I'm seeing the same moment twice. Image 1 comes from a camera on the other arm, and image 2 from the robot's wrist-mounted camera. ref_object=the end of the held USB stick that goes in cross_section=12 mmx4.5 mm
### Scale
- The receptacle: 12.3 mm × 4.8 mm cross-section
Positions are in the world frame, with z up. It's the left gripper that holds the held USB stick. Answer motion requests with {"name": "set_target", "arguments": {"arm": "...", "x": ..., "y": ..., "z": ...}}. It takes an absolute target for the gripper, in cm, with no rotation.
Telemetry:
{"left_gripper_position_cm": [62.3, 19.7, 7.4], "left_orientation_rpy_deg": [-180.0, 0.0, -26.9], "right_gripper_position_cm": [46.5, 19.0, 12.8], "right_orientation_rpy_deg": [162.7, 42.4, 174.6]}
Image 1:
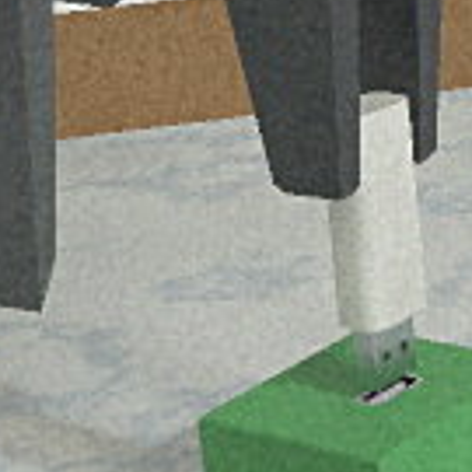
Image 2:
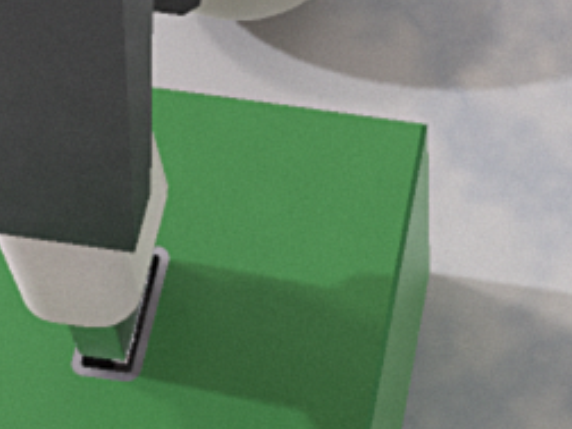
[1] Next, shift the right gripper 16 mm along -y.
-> {"name": "set_target", "arguments": {"arm": "right", "x": 46.5, "y": 17.4, "z": 12.8}}
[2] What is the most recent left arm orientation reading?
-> [-180.0, 0.0, -26.9]
